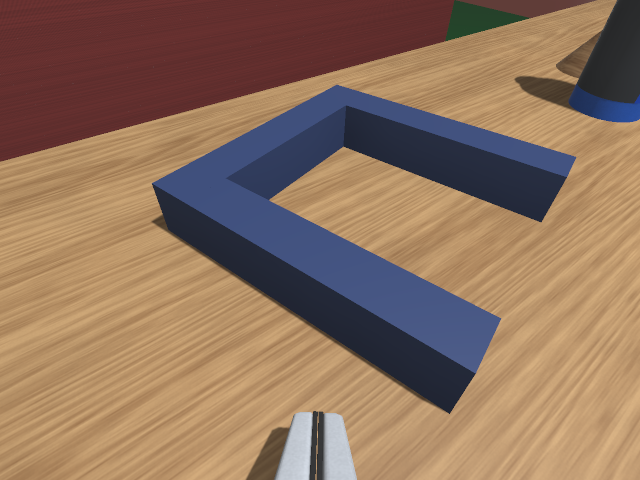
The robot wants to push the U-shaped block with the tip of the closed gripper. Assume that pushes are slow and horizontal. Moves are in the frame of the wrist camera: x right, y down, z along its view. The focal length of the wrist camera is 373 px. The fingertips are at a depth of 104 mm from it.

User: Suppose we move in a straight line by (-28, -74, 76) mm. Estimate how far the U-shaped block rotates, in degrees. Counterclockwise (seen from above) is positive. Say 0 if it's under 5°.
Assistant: -15

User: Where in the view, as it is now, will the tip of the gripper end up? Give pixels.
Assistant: (259, 190)

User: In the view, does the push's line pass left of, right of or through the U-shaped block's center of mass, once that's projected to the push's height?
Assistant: Left of it

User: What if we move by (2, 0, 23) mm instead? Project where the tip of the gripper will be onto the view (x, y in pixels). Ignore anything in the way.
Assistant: (323, 387)

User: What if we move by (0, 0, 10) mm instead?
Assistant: (318, 403)

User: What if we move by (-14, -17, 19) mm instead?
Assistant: (276, 338)
